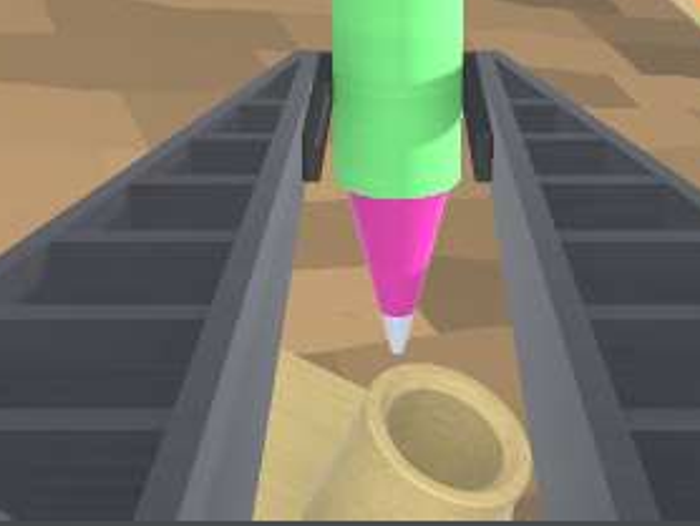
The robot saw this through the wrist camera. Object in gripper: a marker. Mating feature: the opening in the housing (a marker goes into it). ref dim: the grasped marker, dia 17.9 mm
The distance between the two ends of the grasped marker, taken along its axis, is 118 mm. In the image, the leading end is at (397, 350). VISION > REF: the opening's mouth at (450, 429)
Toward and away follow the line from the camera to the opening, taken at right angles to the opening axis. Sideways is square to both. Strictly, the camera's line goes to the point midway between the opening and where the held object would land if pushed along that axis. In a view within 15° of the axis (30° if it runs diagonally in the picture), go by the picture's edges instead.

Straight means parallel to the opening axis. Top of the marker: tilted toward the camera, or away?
Away
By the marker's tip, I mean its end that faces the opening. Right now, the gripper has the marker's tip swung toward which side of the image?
Right
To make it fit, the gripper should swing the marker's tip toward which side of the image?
Left
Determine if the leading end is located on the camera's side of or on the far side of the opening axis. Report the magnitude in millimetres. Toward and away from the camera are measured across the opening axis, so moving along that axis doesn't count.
0 mm
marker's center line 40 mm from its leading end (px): (397, 96)
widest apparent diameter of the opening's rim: 130 px
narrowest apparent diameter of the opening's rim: 83 px
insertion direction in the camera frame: [-0.38, 0.81, 0.44]
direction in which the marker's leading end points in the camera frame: [0.00, 0.96, 0.29]
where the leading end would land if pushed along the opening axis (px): (379, 383)
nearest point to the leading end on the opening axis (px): (470, 396)
